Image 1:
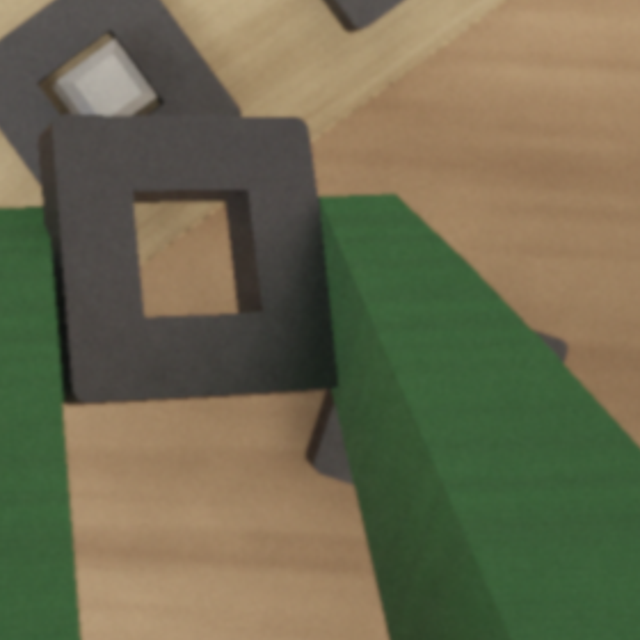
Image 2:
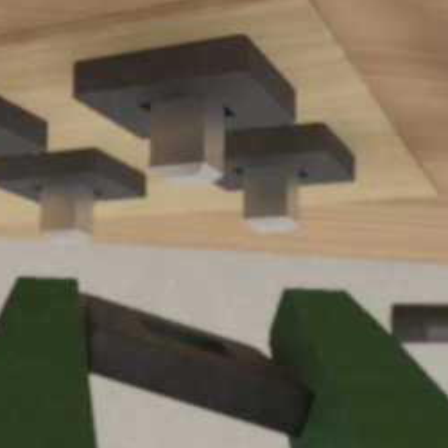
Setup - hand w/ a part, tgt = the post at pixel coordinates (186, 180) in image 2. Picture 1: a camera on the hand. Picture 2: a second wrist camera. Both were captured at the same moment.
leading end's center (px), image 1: (176, 261)
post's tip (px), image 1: (107, 87)
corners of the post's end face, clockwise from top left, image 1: (74, 82), (113, 54), (141, 93), (102, 121)
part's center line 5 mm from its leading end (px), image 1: (196, 251)
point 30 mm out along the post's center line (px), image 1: (134, 67)
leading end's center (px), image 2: (186, 337)
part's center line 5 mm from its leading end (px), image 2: (173, 375)
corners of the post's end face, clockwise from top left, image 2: (161, 177), (197, 174), (211, 182), (175, 185)
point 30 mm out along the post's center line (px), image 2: (183, 384)
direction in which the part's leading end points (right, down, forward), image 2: [0.31, -0.95, -0.09]
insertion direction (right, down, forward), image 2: [0.04, -0.99, 0.15]
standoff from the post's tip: 24.3 mm
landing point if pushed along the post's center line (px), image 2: (188, 147)
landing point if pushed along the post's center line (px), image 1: (147, 243)
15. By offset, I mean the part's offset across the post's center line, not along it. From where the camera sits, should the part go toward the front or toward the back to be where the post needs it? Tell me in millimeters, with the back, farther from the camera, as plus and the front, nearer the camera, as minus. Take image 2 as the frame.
+18.9 mm
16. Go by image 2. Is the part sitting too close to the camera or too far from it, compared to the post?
Too close
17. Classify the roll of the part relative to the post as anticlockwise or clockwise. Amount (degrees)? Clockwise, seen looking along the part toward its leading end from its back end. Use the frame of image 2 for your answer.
34.0° clockwise
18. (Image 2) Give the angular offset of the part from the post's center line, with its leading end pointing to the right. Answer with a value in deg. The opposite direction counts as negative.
17.9
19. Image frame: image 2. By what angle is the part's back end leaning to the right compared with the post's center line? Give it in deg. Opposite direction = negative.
-17.9
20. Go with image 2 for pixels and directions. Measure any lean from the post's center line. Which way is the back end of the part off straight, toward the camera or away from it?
Away from the camera, by 11.2°.
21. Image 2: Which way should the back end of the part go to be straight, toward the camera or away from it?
Toward the camera, by 11.2°.
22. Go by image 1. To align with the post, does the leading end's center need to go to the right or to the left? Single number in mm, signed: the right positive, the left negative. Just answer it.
-4.6
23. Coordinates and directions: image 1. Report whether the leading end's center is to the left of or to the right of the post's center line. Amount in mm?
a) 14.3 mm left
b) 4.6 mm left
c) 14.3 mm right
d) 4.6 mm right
d
